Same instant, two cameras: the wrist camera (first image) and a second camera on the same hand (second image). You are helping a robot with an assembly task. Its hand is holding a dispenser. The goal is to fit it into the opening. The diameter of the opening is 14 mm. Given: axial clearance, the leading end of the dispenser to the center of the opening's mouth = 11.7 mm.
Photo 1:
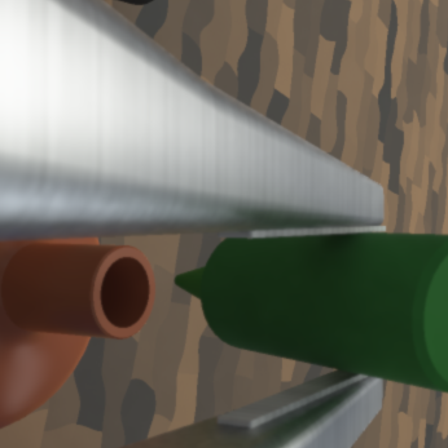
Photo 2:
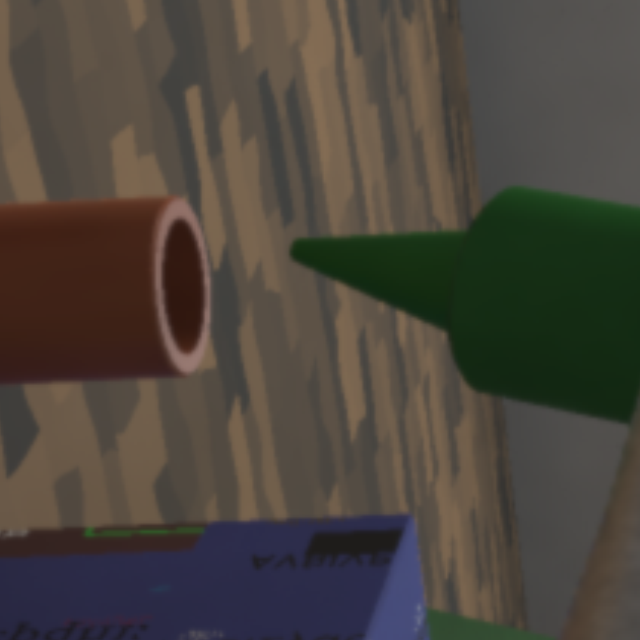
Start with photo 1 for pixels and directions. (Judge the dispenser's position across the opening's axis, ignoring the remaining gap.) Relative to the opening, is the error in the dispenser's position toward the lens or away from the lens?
Away from the lens
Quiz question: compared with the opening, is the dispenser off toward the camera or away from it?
Away from it
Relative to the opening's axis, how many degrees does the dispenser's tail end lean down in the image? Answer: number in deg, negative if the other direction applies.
2
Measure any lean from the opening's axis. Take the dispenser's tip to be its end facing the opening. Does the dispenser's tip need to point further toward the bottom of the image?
Yes
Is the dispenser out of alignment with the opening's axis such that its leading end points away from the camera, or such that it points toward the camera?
away
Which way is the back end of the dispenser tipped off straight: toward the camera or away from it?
The back end is tipped toward the camera.
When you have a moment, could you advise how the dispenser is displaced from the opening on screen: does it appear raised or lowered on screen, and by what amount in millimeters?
Raised, 2.9 mm
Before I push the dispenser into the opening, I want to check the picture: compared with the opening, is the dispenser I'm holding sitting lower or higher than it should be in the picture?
higher
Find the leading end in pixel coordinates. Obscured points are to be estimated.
[179, 280]
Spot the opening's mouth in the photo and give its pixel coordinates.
[125, 292]
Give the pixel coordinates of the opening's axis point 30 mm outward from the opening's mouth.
[257, 300]
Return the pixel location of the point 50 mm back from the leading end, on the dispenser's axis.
[360, 301]
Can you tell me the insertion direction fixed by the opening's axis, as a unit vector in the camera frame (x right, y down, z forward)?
[-0.91, -0.02, 0.42]
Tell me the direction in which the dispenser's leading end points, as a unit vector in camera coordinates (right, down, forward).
[-0.69, -0.02, 0.73]
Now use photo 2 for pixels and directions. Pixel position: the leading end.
[296, 249]
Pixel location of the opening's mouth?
[184, 286]
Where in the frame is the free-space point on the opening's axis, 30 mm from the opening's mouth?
[478, 272]
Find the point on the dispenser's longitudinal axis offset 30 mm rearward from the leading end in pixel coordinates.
[565, 302]
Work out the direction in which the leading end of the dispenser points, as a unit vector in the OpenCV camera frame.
[-0.93, -0.18, 0.33]
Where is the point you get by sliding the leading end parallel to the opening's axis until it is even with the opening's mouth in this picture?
[181, 255]
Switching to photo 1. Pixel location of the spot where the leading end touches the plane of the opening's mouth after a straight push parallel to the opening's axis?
[131, 277]
